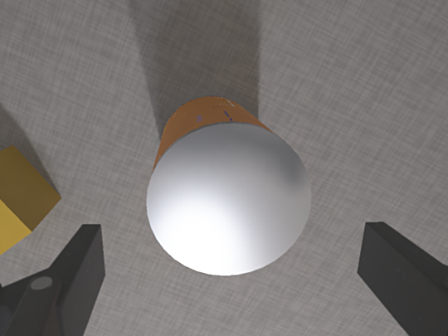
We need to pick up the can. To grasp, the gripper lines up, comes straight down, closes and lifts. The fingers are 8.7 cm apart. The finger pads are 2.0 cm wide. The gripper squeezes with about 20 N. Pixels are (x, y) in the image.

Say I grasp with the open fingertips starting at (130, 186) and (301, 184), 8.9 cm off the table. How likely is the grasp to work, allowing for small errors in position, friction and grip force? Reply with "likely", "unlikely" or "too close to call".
likely
